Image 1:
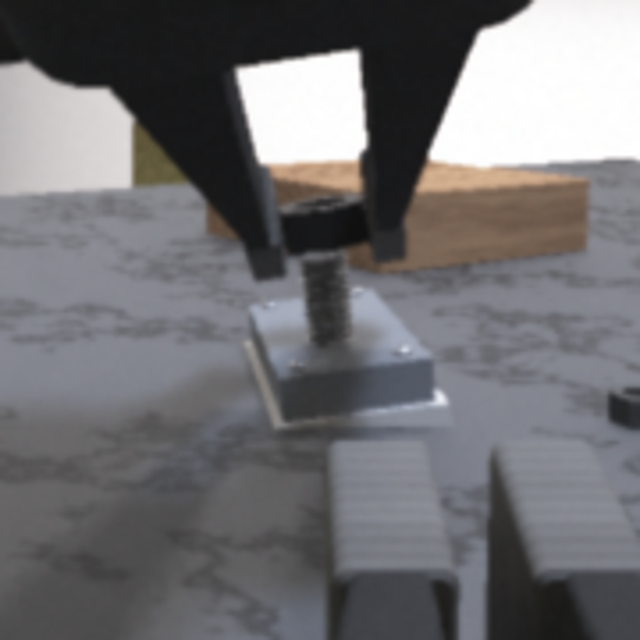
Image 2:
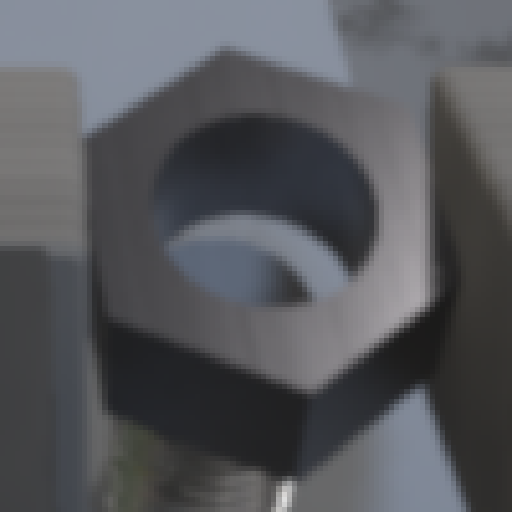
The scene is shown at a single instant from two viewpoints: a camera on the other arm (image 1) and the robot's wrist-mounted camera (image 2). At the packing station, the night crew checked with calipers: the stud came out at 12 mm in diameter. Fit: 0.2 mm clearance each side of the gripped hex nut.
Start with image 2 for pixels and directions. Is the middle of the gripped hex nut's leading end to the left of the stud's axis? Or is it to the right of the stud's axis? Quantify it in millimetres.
Right, 1.4 mm
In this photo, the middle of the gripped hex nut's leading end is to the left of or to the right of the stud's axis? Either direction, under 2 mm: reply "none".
none
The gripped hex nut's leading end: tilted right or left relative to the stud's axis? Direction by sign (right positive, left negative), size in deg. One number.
2
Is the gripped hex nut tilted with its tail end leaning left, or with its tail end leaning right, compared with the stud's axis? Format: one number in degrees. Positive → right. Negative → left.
-2
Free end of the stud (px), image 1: (321, 253)
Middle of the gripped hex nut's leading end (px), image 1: (326, 245)
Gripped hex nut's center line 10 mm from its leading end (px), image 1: (320, 203)
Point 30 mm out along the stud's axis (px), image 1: (307, 126)
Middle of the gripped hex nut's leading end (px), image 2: (251, 307)
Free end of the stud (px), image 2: (225, 317)
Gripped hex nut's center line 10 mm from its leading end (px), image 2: (264, 208)
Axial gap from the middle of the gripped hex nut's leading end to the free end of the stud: 1.7 mm
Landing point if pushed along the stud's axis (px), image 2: (248, 323)
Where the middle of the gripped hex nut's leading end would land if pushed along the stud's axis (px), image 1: (327, 252)
